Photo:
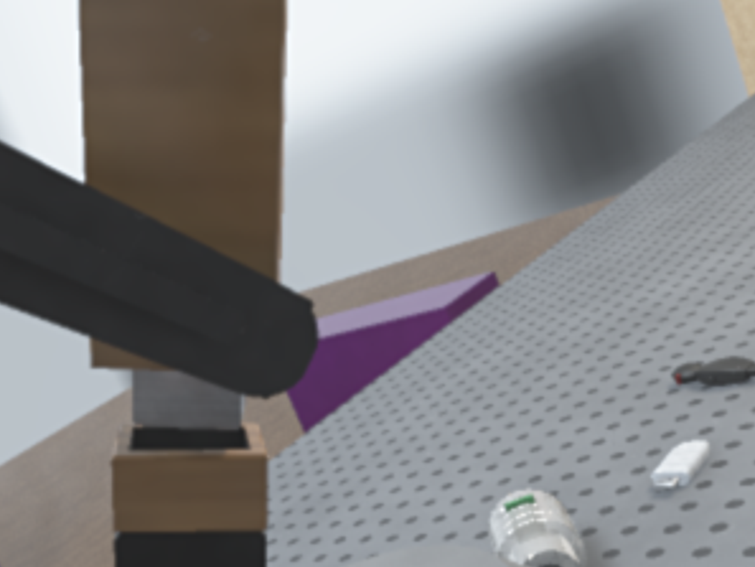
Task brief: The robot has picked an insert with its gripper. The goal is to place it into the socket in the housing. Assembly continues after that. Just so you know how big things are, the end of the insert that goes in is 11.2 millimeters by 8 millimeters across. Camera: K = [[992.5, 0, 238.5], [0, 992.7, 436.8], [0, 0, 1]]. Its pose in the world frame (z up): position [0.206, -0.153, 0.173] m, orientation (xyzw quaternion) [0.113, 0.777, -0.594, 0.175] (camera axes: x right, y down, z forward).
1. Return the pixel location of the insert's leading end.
[190, 416]
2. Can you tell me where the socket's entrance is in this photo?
[189, 438]
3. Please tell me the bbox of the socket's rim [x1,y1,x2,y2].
[127, 426, 251, 451]
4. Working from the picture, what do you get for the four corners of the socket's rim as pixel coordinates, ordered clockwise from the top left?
[131, 427], [245, 426], [251, 450], [127, 451]
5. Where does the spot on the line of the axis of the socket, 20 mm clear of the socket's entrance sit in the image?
[187, 248]
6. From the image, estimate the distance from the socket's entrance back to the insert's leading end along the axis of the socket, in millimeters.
2 mm
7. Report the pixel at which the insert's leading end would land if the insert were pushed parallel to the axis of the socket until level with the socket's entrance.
[191, 438]
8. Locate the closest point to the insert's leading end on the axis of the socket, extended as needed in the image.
[189, 416]
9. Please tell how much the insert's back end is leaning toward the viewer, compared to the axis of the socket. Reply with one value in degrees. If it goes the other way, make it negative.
3.3
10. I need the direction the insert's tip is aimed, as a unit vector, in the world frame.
[0.42, -0.06, -0.91]
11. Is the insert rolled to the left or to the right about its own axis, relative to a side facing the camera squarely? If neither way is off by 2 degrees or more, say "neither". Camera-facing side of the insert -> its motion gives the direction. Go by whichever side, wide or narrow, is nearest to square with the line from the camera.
left
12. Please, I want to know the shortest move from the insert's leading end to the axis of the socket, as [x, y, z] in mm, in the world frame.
[0.2, 0.0, 0.1]
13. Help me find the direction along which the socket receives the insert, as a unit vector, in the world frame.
[0.41, 0.00, -0.91]
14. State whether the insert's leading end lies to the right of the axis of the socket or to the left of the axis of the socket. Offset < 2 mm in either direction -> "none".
none
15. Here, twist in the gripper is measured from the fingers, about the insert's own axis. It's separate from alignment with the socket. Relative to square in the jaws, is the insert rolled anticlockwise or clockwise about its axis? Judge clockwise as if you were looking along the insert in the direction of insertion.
clockwise
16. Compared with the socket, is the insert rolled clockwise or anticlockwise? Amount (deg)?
clockwise, 7.2 degrees
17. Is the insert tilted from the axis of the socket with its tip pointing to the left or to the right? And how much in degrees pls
left, 0.3 degrees
